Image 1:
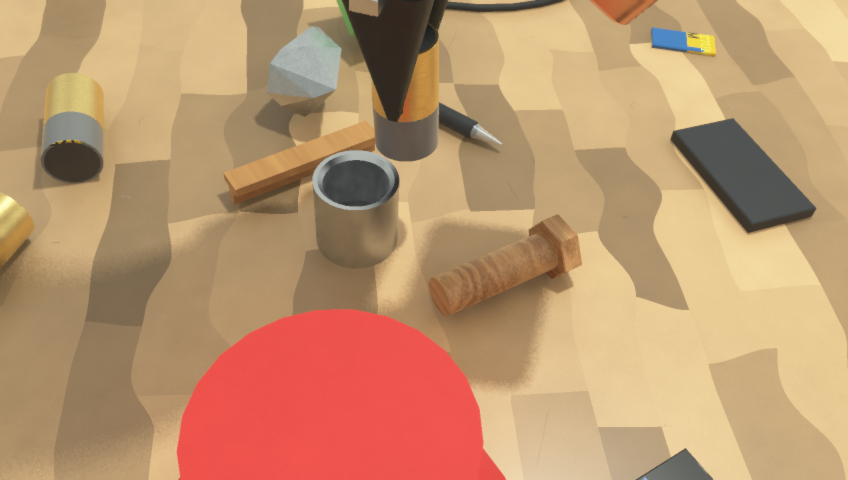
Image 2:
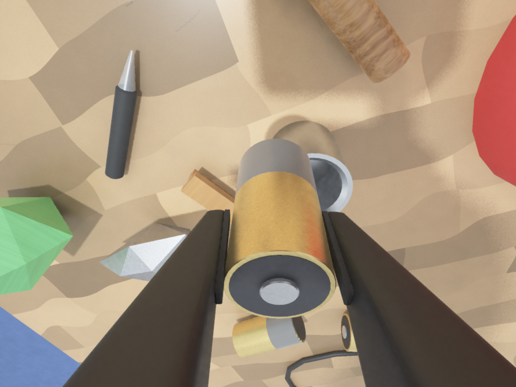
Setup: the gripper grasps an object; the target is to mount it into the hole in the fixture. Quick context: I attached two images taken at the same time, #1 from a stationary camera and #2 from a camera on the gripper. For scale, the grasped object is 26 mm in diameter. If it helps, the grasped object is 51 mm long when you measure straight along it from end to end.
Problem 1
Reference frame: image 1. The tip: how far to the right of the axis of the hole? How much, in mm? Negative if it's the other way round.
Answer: 20.5
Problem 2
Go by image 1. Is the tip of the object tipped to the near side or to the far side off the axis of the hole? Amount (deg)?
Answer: near side, 0.8°
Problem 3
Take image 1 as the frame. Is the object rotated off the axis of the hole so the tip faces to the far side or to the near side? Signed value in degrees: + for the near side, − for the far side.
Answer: 0.8
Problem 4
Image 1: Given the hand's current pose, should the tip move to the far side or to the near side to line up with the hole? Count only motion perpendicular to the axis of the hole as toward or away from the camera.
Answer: near side
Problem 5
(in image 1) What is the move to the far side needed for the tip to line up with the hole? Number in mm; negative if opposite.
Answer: -10.2
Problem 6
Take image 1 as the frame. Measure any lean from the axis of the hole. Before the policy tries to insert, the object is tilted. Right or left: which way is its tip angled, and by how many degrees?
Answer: Right, 3.3 degrees
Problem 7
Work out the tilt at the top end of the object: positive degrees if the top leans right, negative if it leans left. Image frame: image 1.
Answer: -3.3°
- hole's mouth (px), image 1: (356, 179)
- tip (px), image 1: (406, 141)
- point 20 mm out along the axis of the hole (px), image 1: (355, 142)
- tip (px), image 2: (275, 170)
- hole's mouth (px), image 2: (310, 191)
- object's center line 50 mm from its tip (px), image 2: (279, 289)
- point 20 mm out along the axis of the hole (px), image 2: (316, 220)
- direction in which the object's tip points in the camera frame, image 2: [0.03, -0.61, 0.79]
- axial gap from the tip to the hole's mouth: 12.3 mm
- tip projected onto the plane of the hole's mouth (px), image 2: (274, 155)
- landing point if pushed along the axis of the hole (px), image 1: (405, 163)
